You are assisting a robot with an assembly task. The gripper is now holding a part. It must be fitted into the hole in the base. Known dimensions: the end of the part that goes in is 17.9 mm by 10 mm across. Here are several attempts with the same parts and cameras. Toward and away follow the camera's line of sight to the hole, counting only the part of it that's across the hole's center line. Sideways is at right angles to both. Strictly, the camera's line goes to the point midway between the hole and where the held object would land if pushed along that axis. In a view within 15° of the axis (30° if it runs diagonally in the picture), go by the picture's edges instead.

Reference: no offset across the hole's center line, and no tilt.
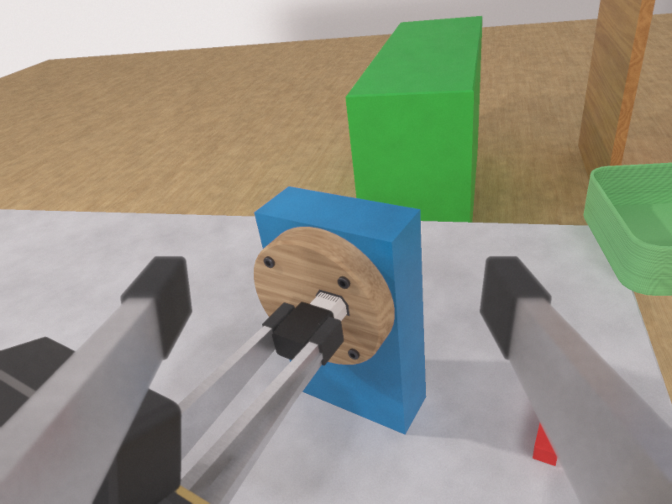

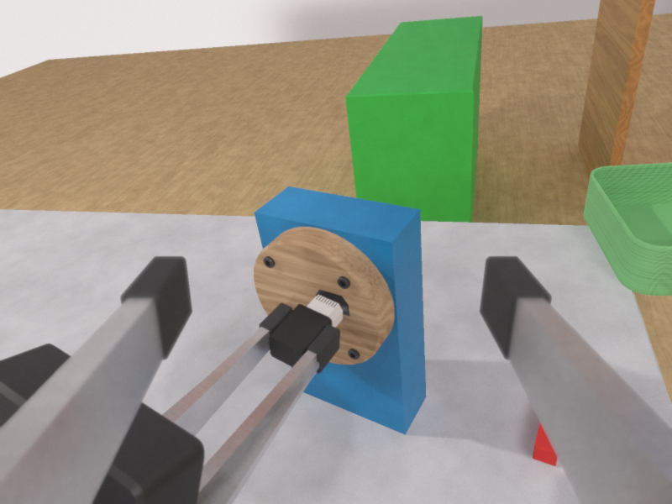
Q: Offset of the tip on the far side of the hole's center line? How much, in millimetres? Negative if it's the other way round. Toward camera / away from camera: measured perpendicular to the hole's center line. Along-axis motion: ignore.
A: -0.3

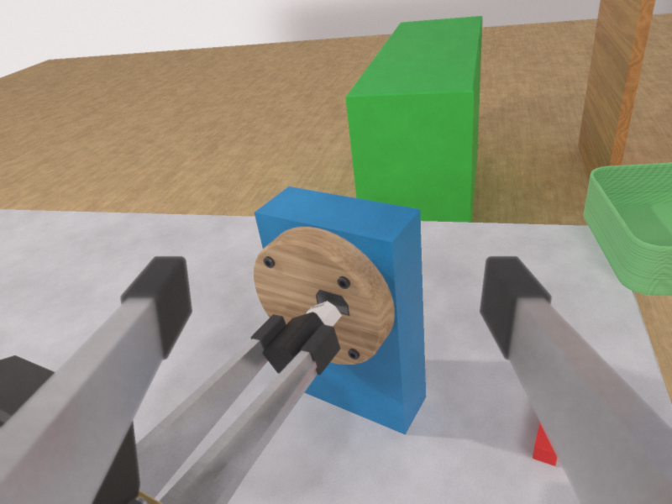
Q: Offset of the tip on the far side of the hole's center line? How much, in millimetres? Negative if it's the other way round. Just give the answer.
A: -1.8

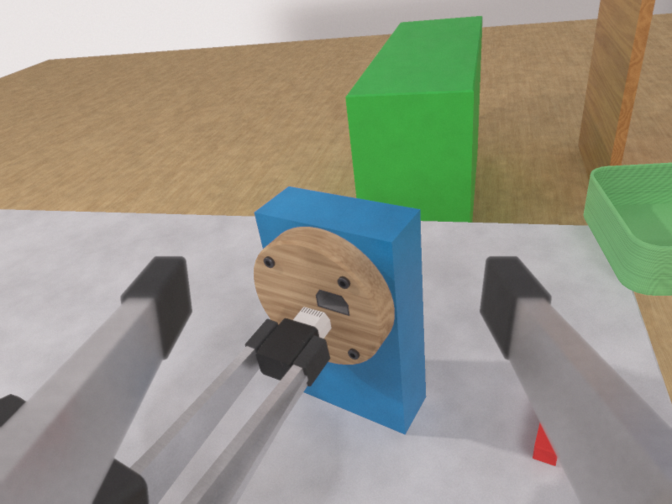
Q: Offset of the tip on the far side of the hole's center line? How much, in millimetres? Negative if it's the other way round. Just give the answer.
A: 3.5

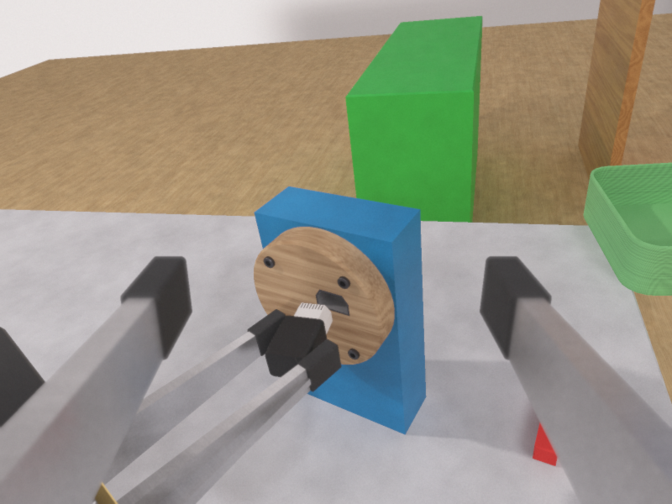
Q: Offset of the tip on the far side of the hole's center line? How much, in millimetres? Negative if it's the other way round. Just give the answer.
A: -4.4

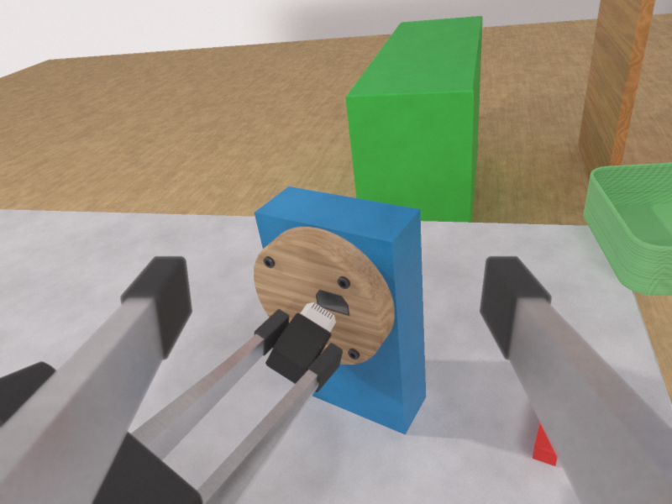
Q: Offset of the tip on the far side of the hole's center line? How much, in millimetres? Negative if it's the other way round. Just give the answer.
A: -0.2

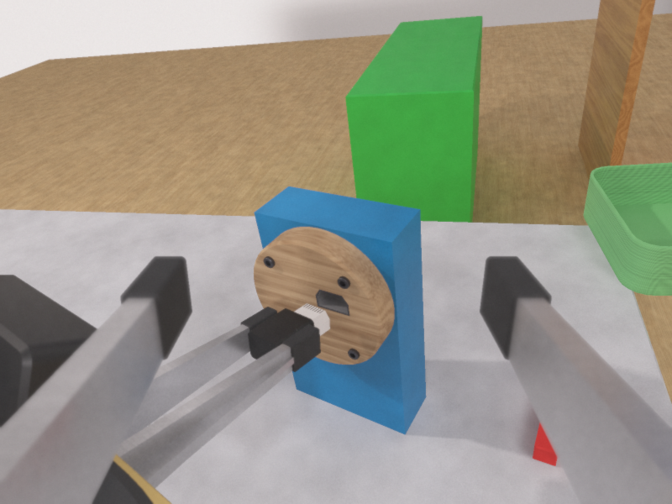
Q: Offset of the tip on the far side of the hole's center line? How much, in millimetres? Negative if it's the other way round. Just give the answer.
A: 2.7
